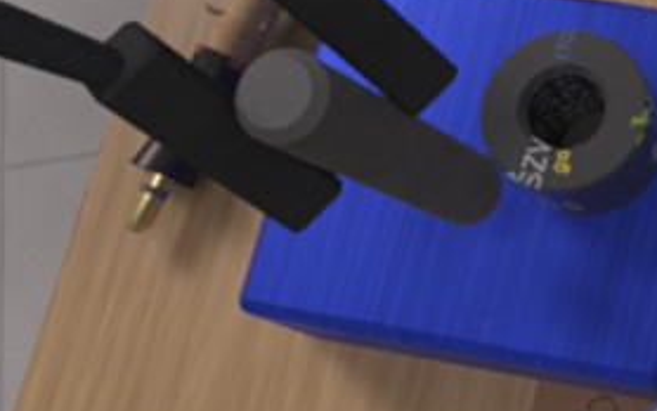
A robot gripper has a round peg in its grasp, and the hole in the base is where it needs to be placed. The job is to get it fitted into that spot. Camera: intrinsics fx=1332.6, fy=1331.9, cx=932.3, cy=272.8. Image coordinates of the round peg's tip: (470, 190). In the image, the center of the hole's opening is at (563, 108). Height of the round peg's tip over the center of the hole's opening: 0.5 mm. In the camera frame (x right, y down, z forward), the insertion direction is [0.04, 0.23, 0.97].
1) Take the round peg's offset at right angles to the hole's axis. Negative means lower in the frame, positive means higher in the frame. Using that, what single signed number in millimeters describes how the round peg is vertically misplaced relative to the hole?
-12.4 mm
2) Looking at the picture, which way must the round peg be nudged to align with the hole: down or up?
Up
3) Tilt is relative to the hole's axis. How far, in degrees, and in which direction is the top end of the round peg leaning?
4° to the left
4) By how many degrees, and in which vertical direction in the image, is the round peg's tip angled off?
4° up
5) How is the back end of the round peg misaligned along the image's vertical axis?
Tilted down
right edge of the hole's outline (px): (603, 107)
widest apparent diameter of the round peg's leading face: 58 px
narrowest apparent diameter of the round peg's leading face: 53 px
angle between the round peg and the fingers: 24°
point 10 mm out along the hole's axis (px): (541, 82)
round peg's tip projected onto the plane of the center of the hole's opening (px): (471, 191)
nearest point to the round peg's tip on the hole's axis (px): (562, 107)
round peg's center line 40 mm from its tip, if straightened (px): (337, 88)
